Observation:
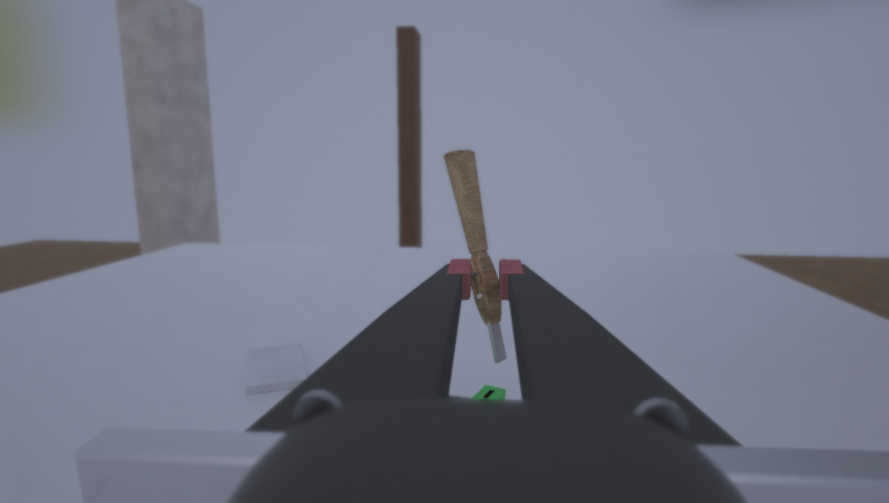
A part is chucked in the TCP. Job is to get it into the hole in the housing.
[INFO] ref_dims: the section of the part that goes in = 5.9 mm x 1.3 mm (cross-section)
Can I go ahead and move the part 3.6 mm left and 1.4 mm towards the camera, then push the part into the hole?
No. Tilt the part's top 13° right and 13° towards the camera, pivoting on its bottom. Turn it 4° counterclockwise, as seen from its top. Then make that move, and slide it straight in.
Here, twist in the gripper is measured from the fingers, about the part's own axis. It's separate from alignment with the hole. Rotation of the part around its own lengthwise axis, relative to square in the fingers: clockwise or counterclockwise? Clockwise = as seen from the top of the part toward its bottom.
clockwise
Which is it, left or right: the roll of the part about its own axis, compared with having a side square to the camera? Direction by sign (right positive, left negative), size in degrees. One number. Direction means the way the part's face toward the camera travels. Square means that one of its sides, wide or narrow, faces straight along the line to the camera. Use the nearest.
-28
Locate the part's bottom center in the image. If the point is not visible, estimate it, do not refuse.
[500, 360]
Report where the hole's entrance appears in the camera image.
[488, 394]
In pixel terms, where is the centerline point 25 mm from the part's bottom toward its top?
[484, 281]
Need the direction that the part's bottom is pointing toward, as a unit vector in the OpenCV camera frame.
[0.19, 0.98, -0.06]
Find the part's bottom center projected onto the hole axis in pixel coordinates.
[489, 362]
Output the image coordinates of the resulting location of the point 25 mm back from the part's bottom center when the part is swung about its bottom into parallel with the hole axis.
[502, 281]
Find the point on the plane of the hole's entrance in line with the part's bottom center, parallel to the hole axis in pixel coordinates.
[500, 392]
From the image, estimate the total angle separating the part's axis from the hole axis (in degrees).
18
